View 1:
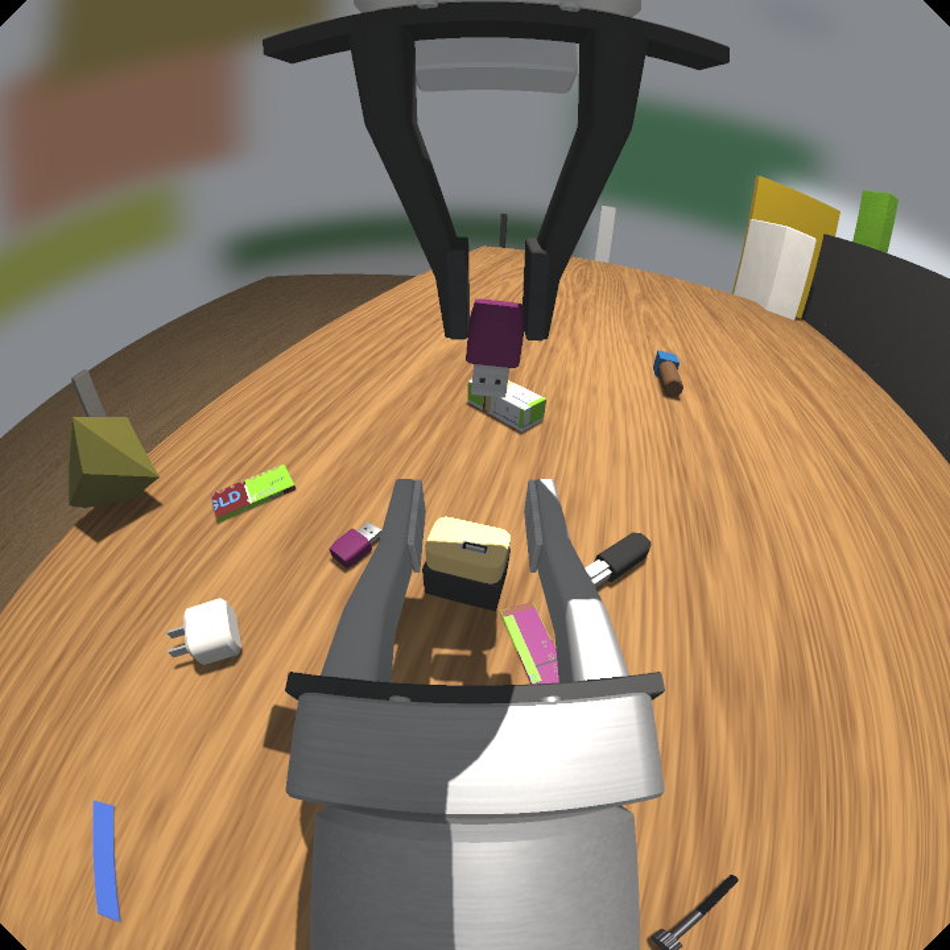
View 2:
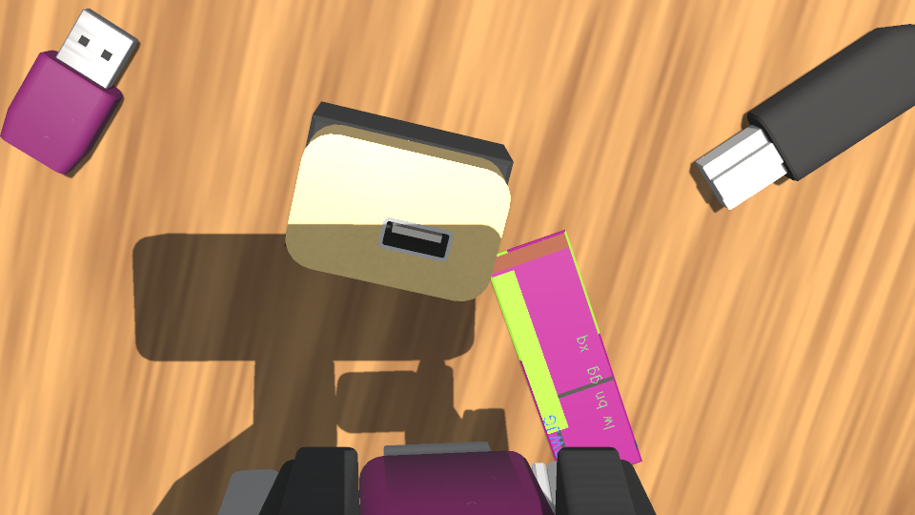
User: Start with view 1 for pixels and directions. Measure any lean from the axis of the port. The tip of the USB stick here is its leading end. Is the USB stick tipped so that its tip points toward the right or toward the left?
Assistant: Its tip points toward the left.
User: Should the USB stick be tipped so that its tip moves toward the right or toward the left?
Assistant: Its tip should move toward the right.
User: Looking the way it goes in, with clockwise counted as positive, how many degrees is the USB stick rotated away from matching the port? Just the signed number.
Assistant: -14
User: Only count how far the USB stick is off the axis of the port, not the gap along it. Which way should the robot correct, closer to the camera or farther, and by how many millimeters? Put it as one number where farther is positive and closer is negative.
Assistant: +5 mm
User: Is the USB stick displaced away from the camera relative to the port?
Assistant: No
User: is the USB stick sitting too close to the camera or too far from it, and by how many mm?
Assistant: too close to the camera, 5 mm
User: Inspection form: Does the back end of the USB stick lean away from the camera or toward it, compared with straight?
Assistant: The back end leans 6° away from the camera.
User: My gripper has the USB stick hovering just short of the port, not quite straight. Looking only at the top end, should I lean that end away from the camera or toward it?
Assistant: Toward the camera.
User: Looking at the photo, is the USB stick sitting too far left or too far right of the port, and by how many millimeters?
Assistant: Too far right, 2 mm
